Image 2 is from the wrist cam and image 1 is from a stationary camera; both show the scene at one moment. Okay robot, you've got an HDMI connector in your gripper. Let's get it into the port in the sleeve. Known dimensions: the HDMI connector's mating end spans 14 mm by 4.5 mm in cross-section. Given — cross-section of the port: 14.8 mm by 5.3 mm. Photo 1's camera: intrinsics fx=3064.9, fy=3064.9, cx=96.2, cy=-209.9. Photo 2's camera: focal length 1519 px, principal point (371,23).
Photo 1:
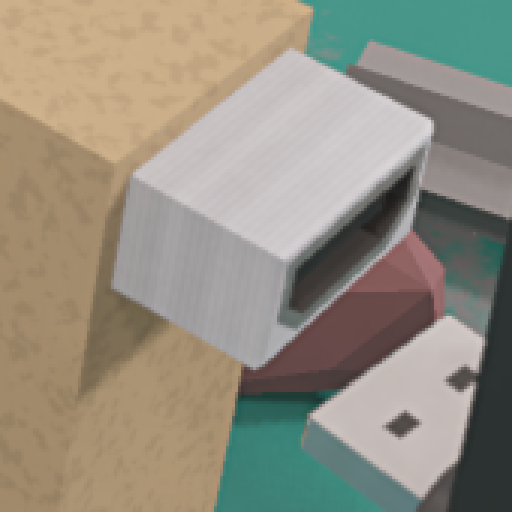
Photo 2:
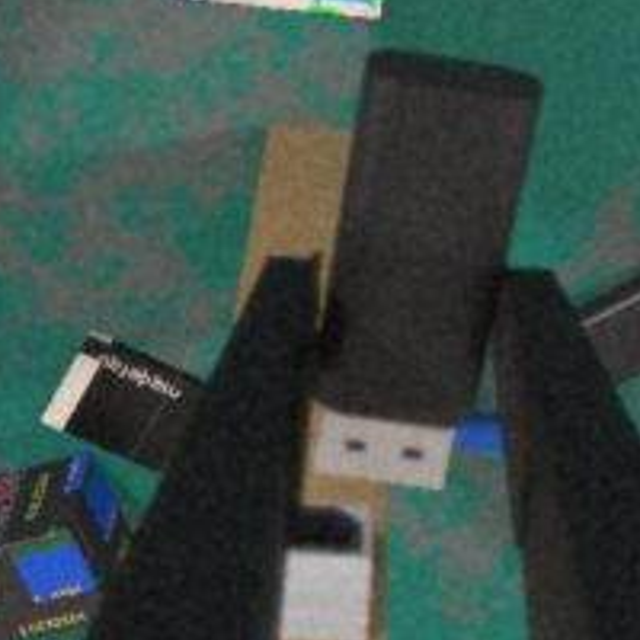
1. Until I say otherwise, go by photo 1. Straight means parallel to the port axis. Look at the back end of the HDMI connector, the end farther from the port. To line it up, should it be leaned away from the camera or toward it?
Away
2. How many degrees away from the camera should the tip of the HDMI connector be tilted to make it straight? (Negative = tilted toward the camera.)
-3°
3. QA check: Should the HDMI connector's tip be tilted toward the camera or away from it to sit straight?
The tip should be tilted 3° toward the camera.
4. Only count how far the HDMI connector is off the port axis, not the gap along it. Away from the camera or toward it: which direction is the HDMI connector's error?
Toward the camera.
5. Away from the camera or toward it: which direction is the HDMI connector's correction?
Away from the camera.
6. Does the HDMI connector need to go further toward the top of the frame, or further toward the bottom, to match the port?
Further toward the top
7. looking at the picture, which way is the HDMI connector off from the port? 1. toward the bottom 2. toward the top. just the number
1
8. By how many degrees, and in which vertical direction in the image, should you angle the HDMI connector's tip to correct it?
6° down
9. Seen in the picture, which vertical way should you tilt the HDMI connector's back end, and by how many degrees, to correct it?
Up, 6°
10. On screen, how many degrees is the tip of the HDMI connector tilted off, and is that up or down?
6°, up
